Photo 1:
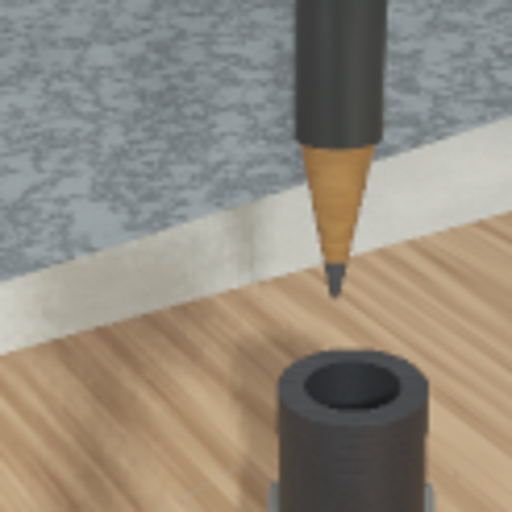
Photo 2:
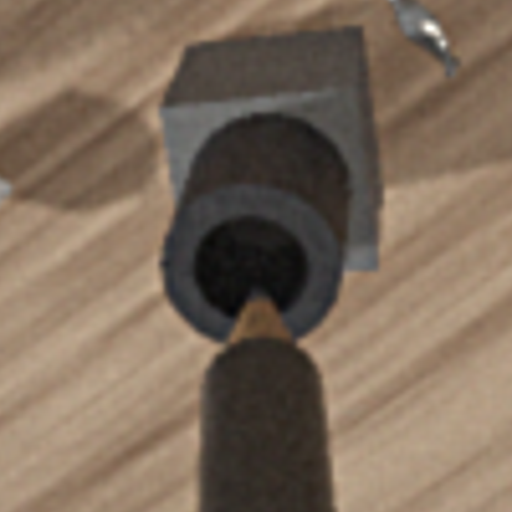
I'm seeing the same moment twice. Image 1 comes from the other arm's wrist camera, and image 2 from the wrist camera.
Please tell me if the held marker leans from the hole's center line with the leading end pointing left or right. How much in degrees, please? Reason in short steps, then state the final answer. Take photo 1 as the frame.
Leading end at [334, 297]
30 mm back along its center line: [338, 103]
If it were straight, that would be at [335, 110]
The difference has a component of 2.9 px right
At about 7.13 px/mm, that's 2.9 / 7.13 = 0.4 mm
Its rear end leans asin(0.4 / 30) = 1° that way, so its leading end points left
Answer: left, 1 deg

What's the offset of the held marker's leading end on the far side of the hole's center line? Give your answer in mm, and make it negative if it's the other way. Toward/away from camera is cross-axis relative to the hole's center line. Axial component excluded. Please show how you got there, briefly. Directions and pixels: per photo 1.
Photo 1: leading end at [334, 297], hole at [352, 385]
Photo 2: leading end at [259, 293], hole at [250, 269]
Let g be the gap along the axis, d the offset away from photo 1's camera, and s the offset to the right in photo 1
s ≈ -2.8 mm
In photo 1 it looks 13.3 mm out along the axis: 0.85 g + 0.52 d = 13.3
In photo 2 it looks 1.6 mm across the axis (right is positive): 0.94 d + 0.34 s = 1.6
Solving: g = 14.0 mm, d = 2.7 mm
Answer: +2.7

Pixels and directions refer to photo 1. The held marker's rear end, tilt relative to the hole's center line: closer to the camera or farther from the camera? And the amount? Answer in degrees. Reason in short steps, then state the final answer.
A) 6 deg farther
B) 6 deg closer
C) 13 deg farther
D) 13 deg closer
If it were straight, the held marker would be seen about 62° from end-on
It's seen about 68° from end-on
Its rear end leans 68 - 62 = 6° farther from the camera, so its leading end points closer to the camera
Answer: A

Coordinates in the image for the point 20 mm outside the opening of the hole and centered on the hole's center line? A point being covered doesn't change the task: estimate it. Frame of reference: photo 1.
[354, 269]

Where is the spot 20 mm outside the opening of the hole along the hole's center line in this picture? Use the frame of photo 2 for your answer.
[234, 338]

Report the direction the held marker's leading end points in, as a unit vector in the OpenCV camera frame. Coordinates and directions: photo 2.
[0.01, -0.19, 0.98]

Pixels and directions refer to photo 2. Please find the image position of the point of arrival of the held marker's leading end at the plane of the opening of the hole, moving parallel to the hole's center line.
[269, 247]

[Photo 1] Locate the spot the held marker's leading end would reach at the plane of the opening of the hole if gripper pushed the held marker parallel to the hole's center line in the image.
[334, 376]

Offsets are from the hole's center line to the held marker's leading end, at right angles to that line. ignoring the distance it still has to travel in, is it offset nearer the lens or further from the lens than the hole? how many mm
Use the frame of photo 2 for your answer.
nearer the lens, 3.6 mm

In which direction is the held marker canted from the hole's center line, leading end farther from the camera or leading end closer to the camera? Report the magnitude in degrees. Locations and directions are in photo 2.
farther, 1 deg
